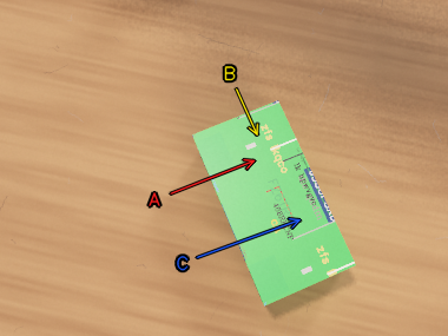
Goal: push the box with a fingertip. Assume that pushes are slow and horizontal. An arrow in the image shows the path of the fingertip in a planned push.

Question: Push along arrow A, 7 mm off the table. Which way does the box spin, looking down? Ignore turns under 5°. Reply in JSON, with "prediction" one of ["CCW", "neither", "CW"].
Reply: {"prediction": "CW"}
